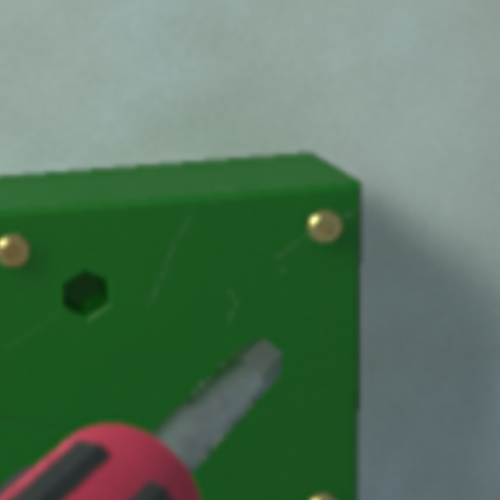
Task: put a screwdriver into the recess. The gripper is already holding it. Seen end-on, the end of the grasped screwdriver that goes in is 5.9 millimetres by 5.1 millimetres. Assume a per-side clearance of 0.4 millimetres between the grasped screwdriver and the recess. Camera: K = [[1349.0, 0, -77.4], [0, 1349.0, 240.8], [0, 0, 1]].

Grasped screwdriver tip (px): (261, 359)
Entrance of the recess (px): (86, 295)
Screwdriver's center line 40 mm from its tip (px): (152, 472)
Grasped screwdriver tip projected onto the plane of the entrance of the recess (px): (231, 323)
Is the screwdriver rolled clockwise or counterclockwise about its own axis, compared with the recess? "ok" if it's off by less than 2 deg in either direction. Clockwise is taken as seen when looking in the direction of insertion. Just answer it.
Clockwise
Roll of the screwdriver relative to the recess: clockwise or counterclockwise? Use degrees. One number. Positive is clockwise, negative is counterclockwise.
6
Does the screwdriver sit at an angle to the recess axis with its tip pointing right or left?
Right
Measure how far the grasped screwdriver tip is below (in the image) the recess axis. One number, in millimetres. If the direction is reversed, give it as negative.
4.3
